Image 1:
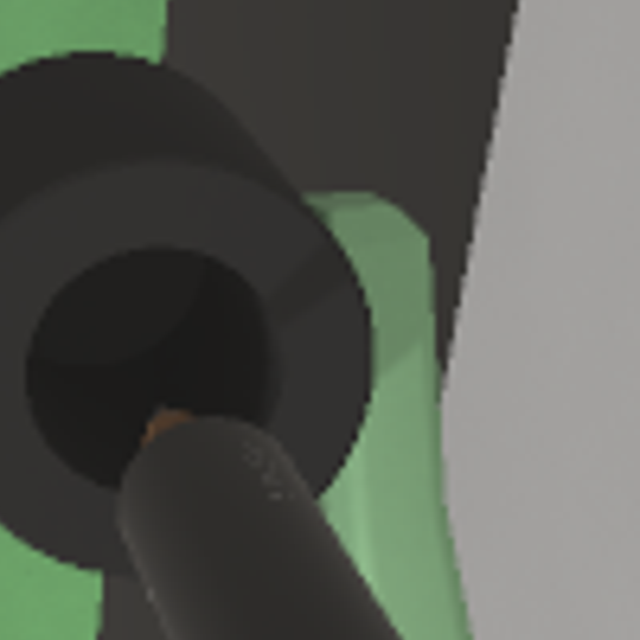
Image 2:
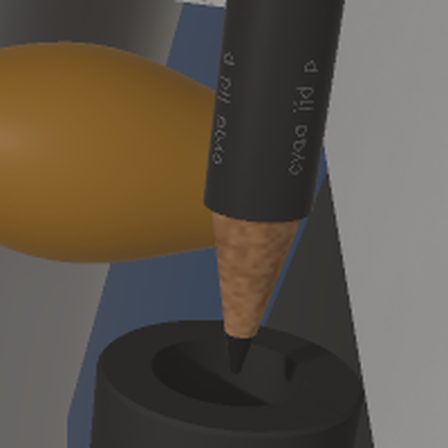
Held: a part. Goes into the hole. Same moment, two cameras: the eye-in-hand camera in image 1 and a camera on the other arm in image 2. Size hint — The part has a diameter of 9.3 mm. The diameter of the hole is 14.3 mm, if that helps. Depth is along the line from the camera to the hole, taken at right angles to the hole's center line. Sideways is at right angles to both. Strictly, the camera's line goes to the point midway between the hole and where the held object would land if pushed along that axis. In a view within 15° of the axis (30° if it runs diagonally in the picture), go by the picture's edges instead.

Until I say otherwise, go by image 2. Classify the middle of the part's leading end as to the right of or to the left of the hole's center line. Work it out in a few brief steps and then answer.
Leading end at (235, 371), hole at (227, 371)
Gap along the axis ≈ 1.1 mm
Pushed straight in, it lands at (233, 381)
Its miss has a component of 7.5 px to the right
Scale that way ≈ 11.09 px/mm
Offset = 7.5 / 11.09 = 0.7 mm
Final answer: right
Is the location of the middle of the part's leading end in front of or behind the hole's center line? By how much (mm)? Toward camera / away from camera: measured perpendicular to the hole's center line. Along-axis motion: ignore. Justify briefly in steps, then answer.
Image 2: leading end at (235, 371), hole at (227, 371)
Image 1: leading end at (161, 414), hole at (154, 372)
Let g be the gap along the axis, d the offset away from image 2's camera, and s the offset to the right in image 2
s ≈ 0.7 mm
In image 2 it looks 0.1 mm out along the axis: 0.9 g + 0.43 d = 0.1
In image 1 it looks 2.3 mm out along the axis: 0.31 g - 0.73 d + 0.61 s = 2.3
Solving: g = 1.1 mm, d = -2.1 mm
Final answer: 2.1 mm in front
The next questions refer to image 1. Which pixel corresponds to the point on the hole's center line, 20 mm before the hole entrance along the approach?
(213, 478)
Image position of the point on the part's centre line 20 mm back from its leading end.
(220, 525)
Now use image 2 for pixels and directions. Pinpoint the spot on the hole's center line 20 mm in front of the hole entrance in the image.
(254, 168)
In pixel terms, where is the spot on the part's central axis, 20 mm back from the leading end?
(262, 163)
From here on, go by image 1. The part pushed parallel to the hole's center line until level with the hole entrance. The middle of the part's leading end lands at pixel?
(158, 409)
